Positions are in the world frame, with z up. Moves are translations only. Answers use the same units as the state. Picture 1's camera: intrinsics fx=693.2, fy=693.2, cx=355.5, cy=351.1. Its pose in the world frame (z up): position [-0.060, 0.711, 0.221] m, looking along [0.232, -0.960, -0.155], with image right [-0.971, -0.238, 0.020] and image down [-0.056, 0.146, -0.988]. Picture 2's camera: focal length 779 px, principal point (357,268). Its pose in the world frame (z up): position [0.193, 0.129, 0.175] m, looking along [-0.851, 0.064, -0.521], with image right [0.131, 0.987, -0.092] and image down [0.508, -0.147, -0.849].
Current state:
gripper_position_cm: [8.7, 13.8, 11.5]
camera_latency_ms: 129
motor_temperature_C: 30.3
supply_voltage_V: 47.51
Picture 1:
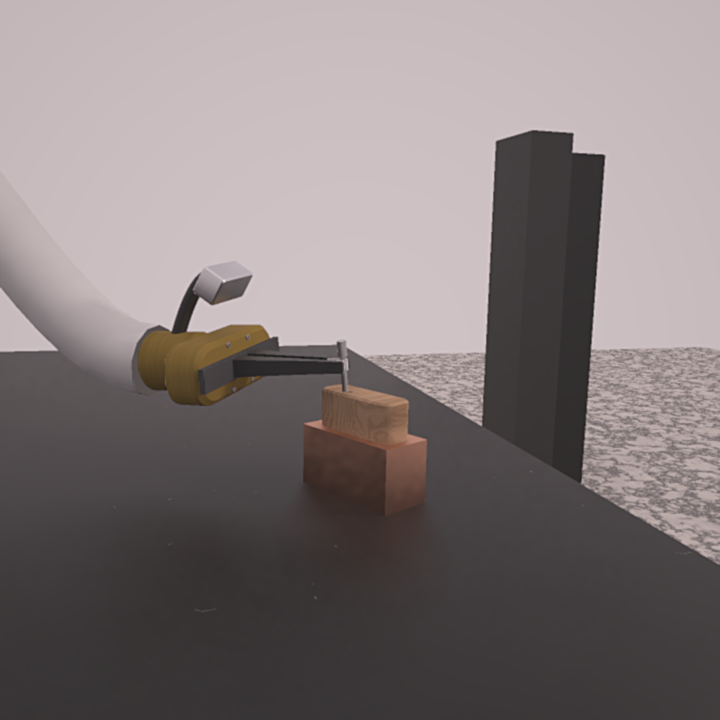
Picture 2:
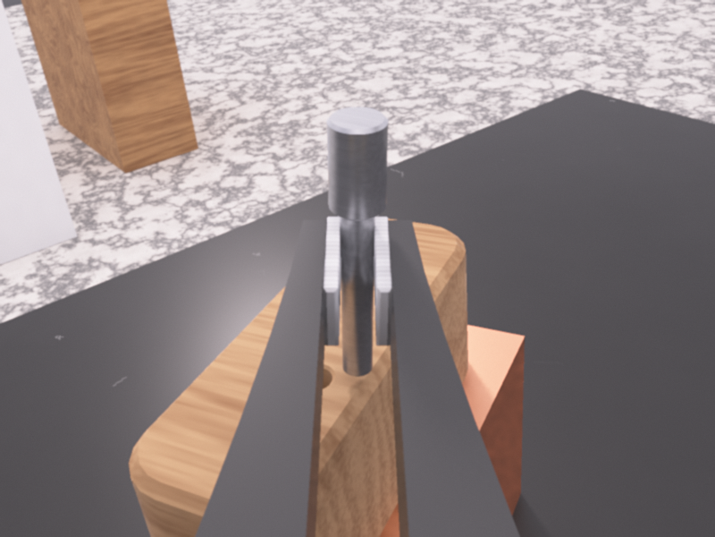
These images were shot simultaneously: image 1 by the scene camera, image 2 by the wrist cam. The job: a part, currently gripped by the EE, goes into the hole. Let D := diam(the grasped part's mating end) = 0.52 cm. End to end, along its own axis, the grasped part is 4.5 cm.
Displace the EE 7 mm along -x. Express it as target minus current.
[-0.7, 0.0, 0.0]
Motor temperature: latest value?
30.3 C
